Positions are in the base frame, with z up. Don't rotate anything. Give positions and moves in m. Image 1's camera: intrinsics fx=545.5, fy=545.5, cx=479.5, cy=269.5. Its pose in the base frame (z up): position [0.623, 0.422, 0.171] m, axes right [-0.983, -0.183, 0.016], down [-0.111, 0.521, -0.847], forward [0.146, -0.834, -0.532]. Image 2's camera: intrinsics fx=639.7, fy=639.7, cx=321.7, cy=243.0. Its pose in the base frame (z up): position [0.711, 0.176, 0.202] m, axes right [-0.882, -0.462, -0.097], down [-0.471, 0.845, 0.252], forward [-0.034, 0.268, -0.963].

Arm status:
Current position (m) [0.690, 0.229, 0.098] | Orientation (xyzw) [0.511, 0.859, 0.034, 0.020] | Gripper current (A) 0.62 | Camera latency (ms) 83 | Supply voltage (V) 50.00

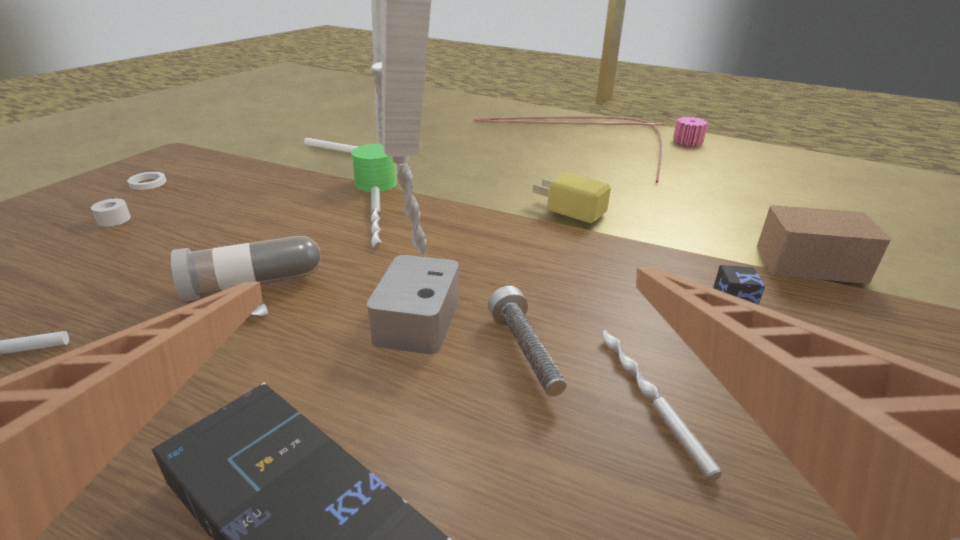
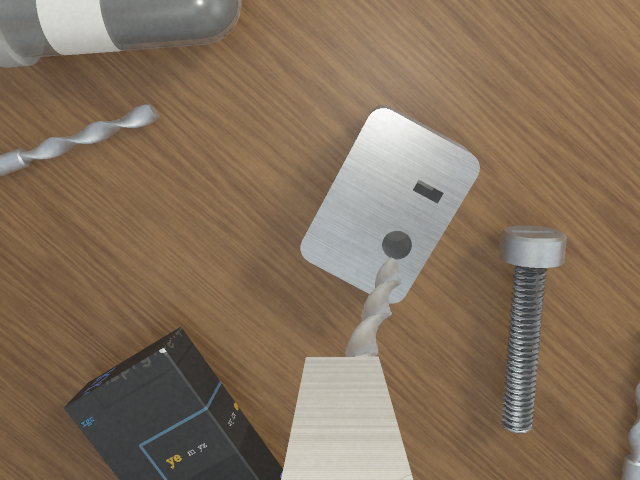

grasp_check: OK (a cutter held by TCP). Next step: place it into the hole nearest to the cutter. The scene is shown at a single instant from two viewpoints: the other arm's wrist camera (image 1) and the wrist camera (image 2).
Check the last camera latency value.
83 ms

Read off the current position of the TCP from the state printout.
[0.690, 0.229, 0.098]

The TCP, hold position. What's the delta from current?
[0.000, 0.000, 0.000]
